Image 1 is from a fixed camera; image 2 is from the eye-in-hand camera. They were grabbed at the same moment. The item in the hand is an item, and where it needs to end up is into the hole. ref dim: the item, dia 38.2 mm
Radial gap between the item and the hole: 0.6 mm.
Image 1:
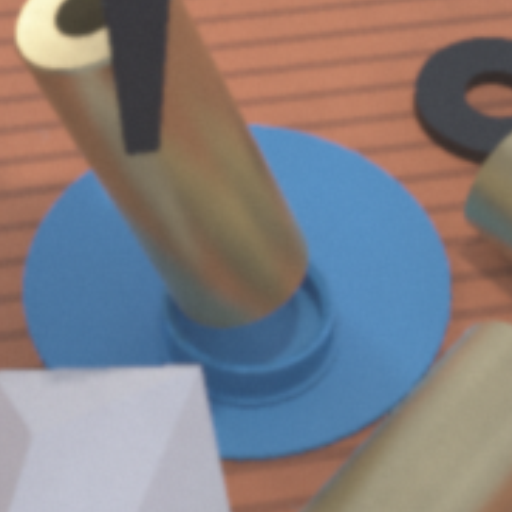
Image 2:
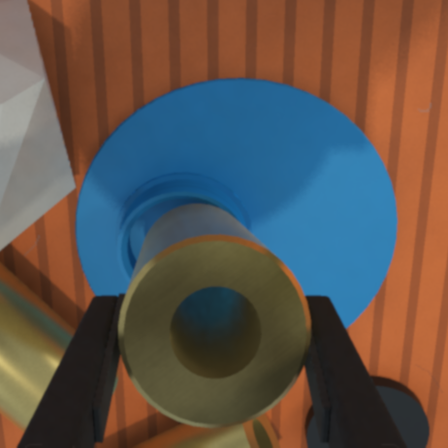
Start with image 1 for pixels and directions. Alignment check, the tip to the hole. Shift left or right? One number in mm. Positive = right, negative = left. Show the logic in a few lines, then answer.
Tip at [240, 268], hole at [248, 301]
Gap along the axis ≈ 8.1 mm
Pushed straight in, it lands at [239, 287]
Its miss has a component of 9.0 px left
Scale that way ≈ 3.77 px/mm
Offset = 9.0 / 3.77 = 2.4 mm
Answer: 2.4
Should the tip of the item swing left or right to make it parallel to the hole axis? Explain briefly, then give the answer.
Tip at [240, 268]
50 mm back along its center line: [169, 144]
If it were straight, that would be at [242, 135]
The difference has a component of 73.2 px left
At about 4.16 px/mm, that's 73.2 / 4.16 = 17.6 mm
Its tail end leans asin(17.6 / 50) = 21° that way, so its tip points right
Answer: Left
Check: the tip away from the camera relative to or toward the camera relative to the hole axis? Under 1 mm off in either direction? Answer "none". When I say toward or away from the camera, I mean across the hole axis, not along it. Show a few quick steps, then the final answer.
Image 1: tip at [240, 268], hole at [248, 301]
Image 2: tip at [196, 259], hole at [182, 252]
Let g be the gap along the axis, d the offset away from image 1's camera, and s the offset to the right in image 1
s ≈ -2.4 mm
In image 1 it looks 8.7 mm out along the axis: 0.62 g + 0.79 d = 8.7
In image 2 it looks 5.0 mm across the axis (right is positive): 1.0 d - 0.1 s = 5.0
Solving: g = 8.0 mm, d = 4.8 mm
Answer: Away
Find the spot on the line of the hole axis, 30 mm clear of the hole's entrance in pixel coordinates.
[250, 227]
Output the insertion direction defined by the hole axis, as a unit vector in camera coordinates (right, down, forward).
[-0.01, 0.65, 0.76]
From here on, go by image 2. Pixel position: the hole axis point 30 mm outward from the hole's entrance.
[179, 298]
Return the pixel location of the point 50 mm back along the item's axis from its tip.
[204, 287]
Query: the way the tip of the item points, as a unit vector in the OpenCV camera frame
[-0.06, 0.01, 1.00]
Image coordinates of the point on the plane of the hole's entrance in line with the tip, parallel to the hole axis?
[197, 248]
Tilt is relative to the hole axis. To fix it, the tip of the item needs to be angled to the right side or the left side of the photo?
It needs to be angled to the right side.
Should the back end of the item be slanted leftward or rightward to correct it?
It should be slanted leftward.
